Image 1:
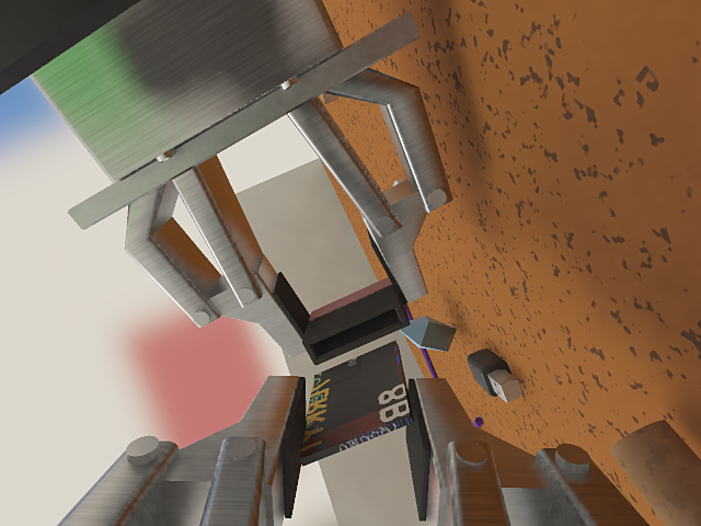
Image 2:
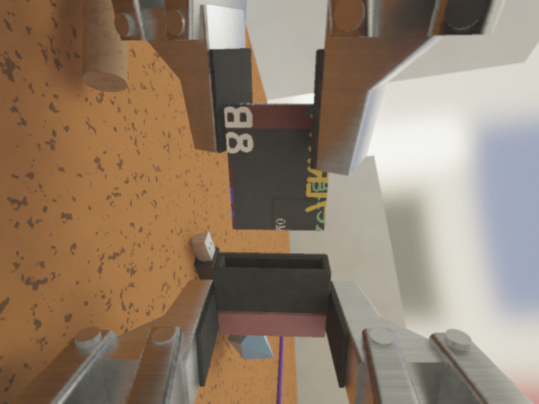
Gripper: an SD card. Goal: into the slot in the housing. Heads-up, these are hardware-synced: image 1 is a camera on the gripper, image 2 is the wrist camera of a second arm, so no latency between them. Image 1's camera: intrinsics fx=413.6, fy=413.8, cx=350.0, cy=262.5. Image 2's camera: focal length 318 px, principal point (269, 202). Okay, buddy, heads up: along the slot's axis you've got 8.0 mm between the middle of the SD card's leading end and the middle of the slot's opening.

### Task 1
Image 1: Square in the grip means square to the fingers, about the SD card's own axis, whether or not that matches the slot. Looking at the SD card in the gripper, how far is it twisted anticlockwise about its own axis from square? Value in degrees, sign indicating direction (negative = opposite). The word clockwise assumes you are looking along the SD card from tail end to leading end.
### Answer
+26.2
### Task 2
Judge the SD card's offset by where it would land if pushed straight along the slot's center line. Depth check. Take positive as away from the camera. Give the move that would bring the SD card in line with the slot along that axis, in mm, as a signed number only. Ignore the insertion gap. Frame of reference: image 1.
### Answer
-4.0
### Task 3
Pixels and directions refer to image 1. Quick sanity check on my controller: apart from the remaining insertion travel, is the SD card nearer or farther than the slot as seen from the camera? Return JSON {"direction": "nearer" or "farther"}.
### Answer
{"direction": "farther"}
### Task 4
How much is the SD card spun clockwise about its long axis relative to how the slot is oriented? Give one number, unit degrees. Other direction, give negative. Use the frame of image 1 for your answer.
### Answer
0.0
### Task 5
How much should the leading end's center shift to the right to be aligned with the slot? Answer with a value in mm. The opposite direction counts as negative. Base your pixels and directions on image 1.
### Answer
-0.3
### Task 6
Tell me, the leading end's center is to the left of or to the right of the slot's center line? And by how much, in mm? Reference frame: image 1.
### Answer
0.3 mm right
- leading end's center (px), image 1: (356, 360)
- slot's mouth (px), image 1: (355, 333)
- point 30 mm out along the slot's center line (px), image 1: (354, 393)
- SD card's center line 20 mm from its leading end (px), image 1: (355, 404)
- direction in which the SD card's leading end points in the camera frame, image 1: [0.02, -0.26, 0.97]
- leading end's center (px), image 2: (278, 228)
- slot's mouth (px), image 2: (272, 261)
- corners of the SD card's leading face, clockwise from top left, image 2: (233, 225), (323, 227), (324, 231), (232, 229)
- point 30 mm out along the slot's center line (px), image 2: (271, 152)
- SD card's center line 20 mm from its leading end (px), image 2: (278, 156)
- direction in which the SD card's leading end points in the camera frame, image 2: [0.01, 0.89, 0.45]
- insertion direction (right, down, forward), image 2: [0.01, 0.89, 0.45]
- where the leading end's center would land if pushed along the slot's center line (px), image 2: (278, 253)
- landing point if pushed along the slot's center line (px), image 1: (356, 346)
